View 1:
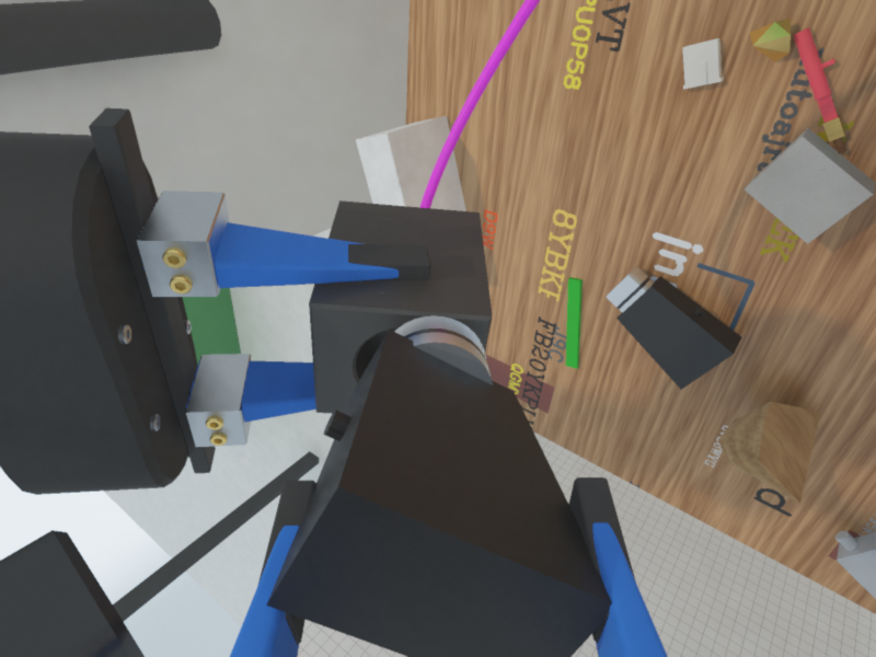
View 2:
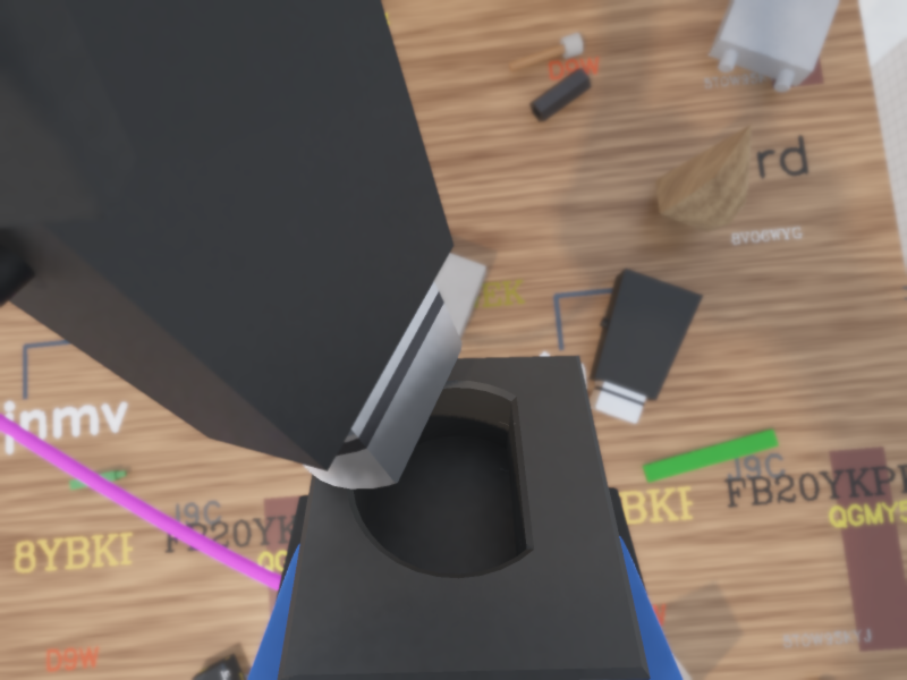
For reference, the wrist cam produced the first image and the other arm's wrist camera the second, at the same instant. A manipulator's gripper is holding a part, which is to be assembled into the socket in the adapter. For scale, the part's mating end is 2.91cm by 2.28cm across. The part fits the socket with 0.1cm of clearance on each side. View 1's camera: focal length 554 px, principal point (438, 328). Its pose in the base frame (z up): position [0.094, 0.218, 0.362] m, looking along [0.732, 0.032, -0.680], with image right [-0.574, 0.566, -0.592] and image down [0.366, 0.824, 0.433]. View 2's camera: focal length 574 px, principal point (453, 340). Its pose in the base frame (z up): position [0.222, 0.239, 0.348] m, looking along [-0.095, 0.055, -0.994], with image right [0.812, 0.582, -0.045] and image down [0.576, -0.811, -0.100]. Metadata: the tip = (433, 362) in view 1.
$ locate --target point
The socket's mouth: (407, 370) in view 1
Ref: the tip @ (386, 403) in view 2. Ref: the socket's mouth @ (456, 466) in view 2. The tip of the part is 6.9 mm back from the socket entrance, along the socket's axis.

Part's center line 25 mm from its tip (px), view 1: (435, 409)
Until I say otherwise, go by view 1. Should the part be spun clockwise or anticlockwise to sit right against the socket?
anticlockwise
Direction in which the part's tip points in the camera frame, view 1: [-0.03, -0.39, 0.92]
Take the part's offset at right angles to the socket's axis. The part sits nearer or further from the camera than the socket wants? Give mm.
Nearer, 10 mm.
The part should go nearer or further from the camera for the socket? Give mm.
Further, 10 mm.
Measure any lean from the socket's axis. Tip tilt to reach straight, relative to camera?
17° toward the camera.
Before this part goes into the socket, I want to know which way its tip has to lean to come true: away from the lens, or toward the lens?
Toward the lens
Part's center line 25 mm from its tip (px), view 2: (304, 284)
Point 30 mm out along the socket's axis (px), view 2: (452, 327)
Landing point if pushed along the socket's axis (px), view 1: (433, 346)
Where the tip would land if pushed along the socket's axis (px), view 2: (391, 429)
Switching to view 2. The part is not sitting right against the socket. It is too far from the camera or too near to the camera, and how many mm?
Too far from the camera, by 8 mm.
